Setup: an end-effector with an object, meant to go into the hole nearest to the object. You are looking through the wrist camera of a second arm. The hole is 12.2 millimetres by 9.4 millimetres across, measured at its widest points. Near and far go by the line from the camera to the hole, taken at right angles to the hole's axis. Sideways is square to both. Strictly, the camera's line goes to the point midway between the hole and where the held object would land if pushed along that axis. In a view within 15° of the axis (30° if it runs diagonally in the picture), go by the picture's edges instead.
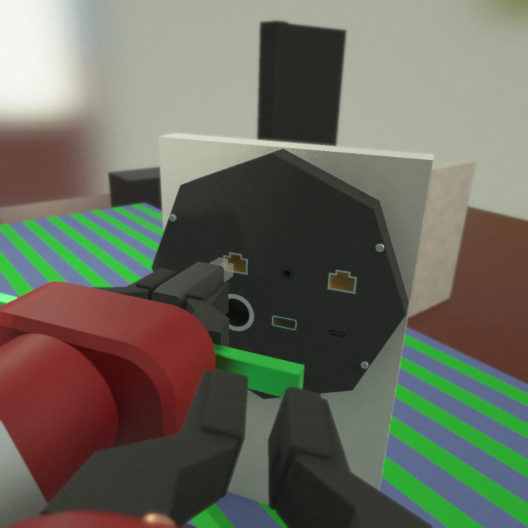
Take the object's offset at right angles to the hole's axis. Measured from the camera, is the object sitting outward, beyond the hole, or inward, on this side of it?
Outward
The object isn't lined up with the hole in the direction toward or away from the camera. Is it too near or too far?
Too far
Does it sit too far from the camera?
Yes.
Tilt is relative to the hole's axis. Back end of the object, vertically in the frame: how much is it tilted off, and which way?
2°, up
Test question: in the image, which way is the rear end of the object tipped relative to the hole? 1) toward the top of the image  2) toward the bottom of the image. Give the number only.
1
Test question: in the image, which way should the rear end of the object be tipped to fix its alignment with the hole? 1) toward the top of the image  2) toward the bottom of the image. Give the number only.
2
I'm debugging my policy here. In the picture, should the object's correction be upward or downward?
Downward
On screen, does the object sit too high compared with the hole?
Yes
